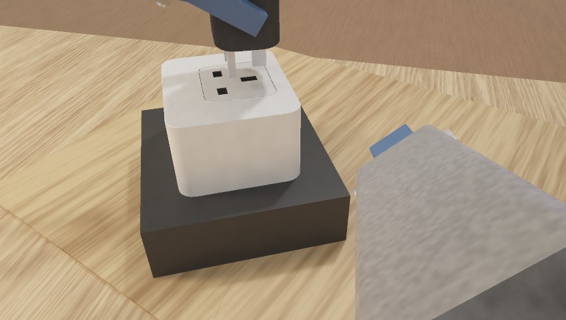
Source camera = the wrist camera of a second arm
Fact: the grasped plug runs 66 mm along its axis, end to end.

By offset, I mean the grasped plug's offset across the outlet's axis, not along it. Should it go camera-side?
Yes.
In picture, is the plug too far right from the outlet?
Yes
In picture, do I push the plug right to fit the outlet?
No
